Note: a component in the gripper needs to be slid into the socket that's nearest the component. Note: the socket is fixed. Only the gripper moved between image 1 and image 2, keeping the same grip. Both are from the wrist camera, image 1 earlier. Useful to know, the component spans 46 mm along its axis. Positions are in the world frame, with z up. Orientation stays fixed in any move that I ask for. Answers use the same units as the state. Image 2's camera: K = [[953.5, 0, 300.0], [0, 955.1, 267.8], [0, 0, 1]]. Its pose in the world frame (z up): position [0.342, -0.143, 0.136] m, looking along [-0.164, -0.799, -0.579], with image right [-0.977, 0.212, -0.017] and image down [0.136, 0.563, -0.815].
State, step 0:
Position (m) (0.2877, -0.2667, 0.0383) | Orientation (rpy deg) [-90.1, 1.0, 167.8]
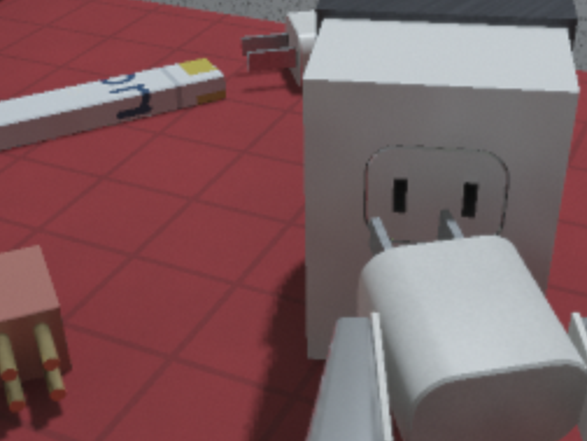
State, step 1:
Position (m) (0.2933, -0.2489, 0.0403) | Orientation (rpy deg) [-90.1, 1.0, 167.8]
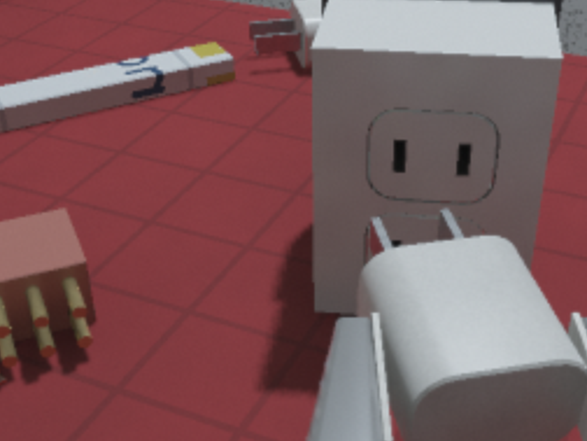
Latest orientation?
[-90.1, 1.0, 167.8]
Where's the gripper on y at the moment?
-0.2489
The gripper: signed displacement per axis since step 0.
(0.0056, 0.0178, 0.0020)
